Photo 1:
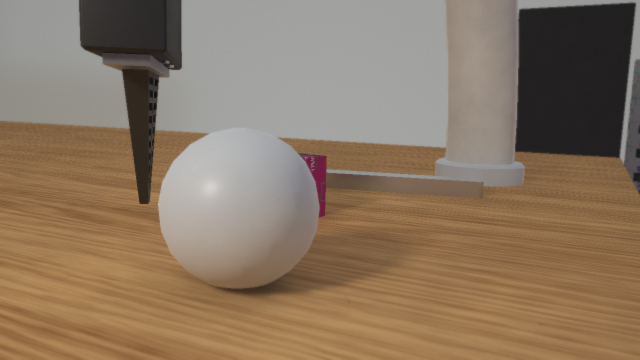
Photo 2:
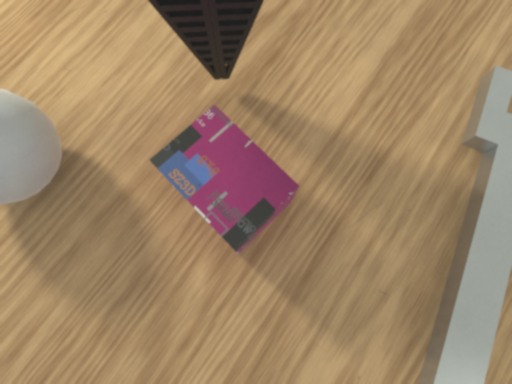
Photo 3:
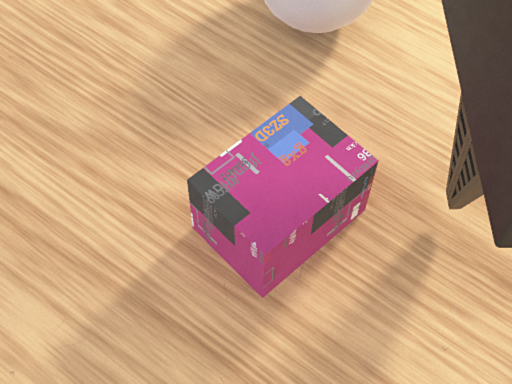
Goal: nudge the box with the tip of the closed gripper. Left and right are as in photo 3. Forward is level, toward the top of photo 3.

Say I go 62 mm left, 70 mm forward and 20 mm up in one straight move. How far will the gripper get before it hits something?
All the way
